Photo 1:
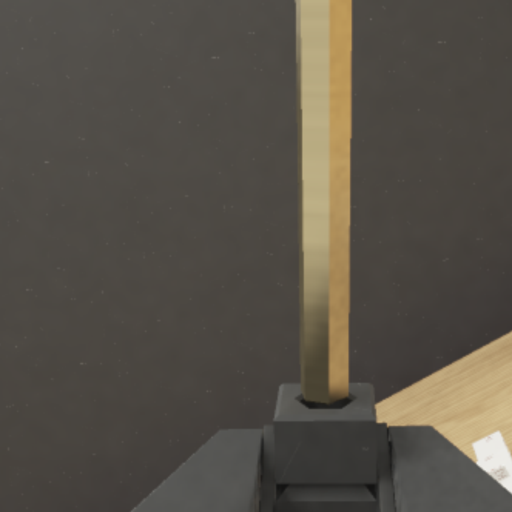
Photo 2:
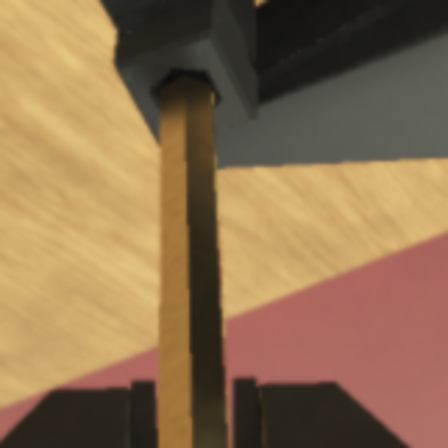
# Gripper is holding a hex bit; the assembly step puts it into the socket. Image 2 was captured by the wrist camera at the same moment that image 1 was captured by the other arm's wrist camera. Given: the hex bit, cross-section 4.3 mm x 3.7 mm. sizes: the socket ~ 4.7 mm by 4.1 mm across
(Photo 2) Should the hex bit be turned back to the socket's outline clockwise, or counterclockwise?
counterclockwise

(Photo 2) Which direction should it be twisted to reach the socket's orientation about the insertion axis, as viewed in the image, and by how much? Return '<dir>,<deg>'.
counterclockwise,18

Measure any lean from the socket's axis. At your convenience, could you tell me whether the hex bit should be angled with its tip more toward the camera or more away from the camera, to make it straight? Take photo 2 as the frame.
Toward

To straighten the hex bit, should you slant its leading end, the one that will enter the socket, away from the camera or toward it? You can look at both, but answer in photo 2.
toward

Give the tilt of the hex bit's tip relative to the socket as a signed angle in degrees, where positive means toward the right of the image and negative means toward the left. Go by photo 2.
-2°

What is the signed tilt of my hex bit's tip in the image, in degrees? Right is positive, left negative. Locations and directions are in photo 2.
-2°
